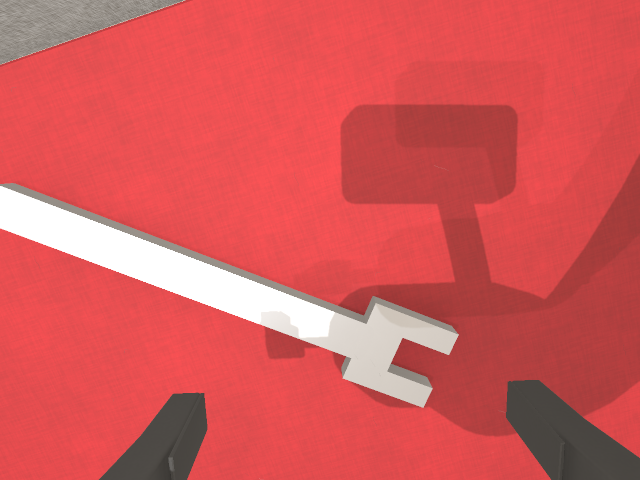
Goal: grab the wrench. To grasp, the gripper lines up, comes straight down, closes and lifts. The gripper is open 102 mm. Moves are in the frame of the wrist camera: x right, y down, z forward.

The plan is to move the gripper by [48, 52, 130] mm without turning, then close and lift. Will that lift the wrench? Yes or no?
No

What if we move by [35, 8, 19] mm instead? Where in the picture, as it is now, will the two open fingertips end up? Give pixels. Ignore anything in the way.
[310, 411] and [576, 401]

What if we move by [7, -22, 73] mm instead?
[258, 311] and [458, 303]

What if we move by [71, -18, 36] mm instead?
[395, 334] and [635, 325]

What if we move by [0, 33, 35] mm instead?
[228, 455] and [470, 446]

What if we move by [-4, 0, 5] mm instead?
[199, 404] and [489, 393]

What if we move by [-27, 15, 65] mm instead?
[186, 388] and [393, 380]

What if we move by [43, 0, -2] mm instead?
[333, 413] and [638, 401]
